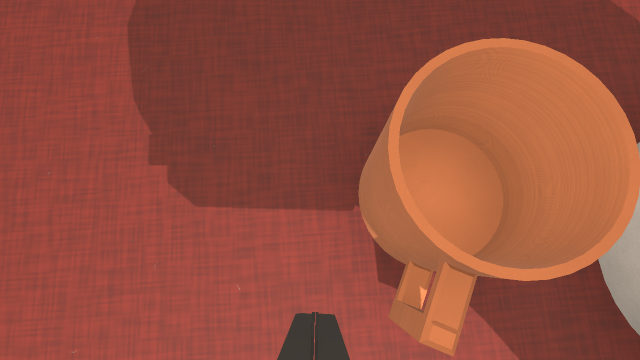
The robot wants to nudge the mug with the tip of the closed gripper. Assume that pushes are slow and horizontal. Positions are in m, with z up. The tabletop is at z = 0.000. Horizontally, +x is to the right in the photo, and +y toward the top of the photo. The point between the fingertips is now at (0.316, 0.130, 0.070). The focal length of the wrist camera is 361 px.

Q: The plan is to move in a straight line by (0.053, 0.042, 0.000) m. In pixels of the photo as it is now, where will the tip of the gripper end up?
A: (458, 200)

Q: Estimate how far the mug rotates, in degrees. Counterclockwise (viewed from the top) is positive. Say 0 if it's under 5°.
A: 0

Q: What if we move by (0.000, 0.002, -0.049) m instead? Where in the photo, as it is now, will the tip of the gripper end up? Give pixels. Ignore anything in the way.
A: (315, 299)

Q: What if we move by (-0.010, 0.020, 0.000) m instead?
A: (286, 261)

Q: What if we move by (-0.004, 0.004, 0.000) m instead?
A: (303, 310)

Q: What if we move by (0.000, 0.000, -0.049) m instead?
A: (315, 303)

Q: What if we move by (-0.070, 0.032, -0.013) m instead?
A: (136, 229)

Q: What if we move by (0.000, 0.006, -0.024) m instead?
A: (315, 296)
